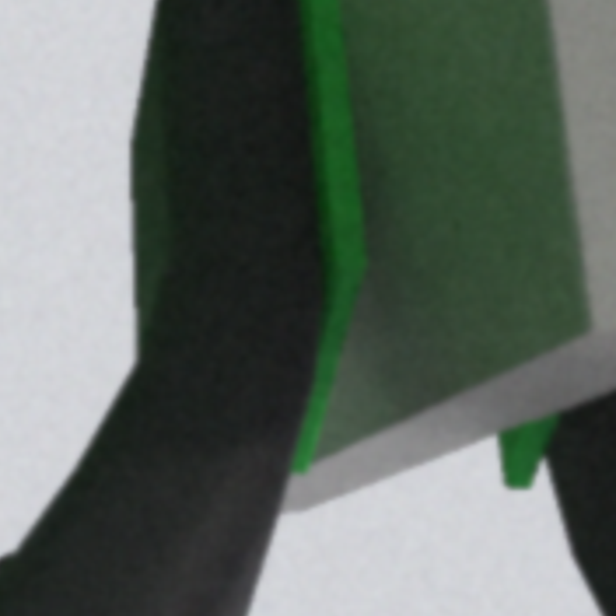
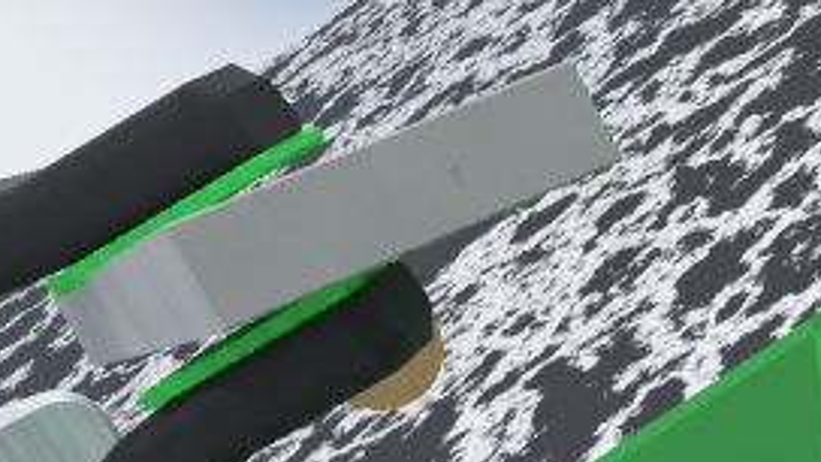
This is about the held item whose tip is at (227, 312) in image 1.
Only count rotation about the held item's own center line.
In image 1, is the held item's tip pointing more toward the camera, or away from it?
away
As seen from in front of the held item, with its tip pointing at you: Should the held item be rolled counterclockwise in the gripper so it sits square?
yes
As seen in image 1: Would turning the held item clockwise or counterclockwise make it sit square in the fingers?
clockwise
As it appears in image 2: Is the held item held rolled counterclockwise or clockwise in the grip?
clockwise
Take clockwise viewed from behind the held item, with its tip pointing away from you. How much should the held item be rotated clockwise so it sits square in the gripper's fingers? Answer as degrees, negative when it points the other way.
8
